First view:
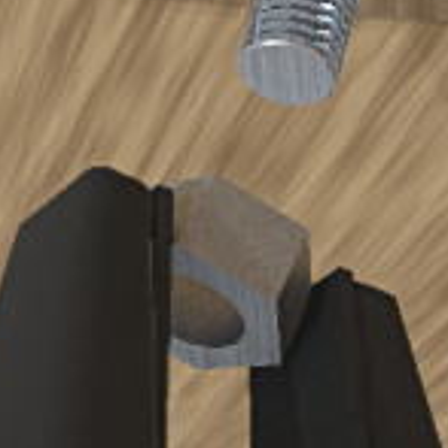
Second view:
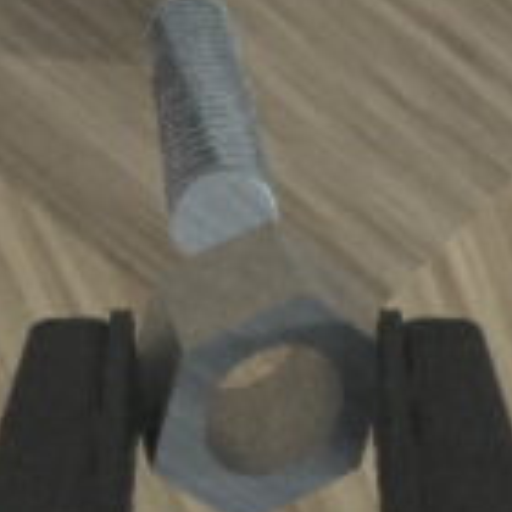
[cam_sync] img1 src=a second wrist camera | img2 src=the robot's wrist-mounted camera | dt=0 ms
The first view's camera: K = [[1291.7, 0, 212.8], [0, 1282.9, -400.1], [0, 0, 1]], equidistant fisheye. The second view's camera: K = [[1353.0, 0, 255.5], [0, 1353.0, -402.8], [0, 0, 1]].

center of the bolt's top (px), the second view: (224, 221)
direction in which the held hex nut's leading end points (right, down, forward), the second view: [-0.30, -0.18, 0.94]

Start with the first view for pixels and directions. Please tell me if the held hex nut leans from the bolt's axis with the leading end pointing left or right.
right

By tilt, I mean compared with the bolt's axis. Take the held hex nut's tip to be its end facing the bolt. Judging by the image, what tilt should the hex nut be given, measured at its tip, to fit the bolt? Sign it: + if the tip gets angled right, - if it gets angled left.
-8.2°
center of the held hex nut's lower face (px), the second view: (239, 328)
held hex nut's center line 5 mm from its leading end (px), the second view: (259, 375)
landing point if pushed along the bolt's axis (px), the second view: (214, 187)
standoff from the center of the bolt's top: 17.5 mm
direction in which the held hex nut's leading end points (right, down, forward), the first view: [0.37, -0.37, 0.85]
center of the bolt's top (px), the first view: (286, 75)
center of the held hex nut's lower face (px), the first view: (224, 240)
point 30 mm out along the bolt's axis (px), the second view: (274, 503)

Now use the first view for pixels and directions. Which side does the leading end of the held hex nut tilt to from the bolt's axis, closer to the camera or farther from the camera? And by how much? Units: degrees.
farther, 5.2 degrees

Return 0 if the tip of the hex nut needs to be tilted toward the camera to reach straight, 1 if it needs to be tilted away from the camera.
0

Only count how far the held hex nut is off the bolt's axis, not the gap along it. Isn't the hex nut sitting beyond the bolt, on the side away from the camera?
Yes

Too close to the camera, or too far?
Too far.
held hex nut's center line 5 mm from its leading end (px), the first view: (203, 281)
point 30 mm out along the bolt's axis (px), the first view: (205, 346)
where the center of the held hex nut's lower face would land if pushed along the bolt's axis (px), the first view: (269, 93)

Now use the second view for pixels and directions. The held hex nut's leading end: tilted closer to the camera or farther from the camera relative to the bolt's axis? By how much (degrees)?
closer, 1.8 degrees
